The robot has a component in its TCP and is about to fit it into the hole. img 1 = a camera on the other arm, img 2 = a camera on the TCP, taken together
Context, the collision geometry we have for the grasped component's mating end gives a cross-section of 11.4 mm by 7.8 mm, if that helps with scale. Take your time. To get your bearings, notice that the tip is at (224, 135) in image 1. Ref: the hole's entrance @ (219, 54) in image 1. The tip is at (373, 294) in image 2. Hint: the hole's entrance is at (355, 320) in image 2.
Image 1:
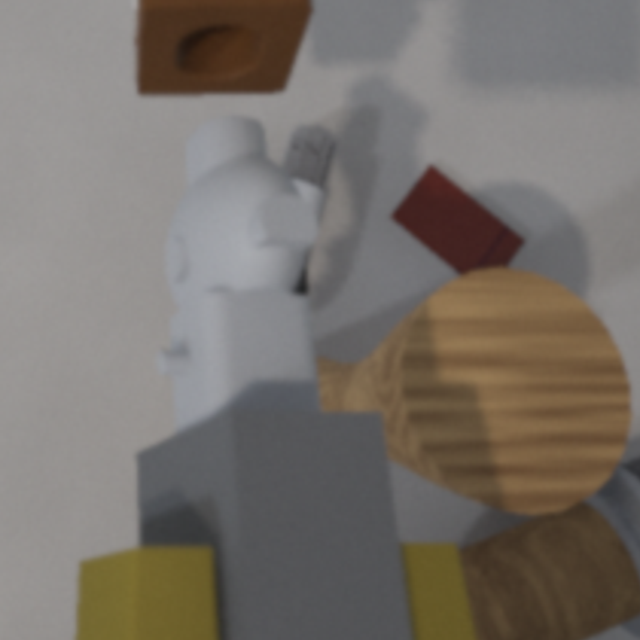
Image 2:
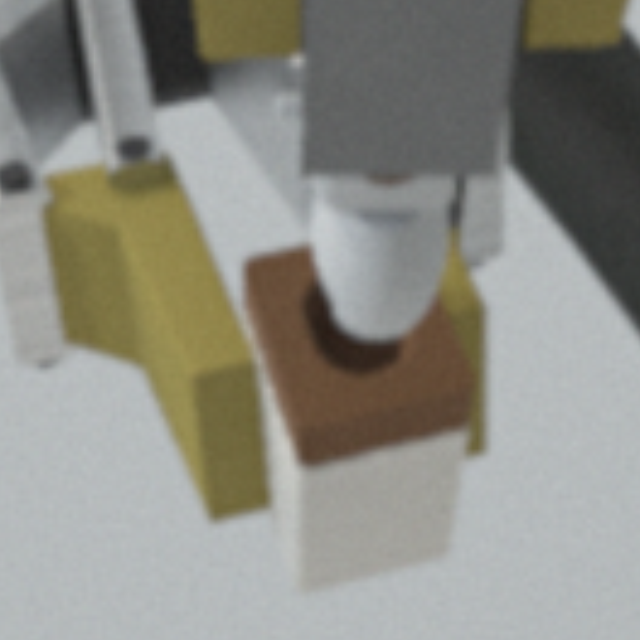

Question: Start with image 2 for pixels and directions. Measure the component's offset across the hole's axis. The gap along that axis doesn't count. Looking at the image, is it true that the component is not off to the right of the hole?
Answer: No

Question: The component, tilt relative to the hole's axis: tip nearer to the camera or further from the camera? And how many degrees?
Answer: 0.0 degrees

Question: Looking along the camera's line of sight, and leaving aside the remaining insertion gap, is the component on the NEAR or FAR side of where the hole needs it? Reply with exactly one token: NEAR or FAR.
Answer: NEAR

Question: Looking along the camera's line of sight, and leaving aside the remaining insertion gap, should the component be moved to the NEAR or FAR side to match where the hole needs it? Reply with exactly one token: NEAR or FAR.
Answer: FAR

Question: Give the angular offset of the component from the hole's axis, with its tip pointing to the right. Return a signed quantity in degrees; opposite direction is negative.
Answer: 0.0

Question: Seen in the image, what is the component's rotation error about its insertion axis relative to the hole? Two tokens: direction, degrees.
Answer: clockwise 15.7
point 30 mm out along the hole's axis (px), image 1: (239, 311)
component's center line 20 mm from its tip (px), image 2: (382, 155)
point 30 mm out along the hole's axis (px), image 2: (367, 117)
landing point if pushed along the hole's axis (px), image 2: (369, 347)
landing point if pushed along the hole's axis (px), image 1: (218, 67)
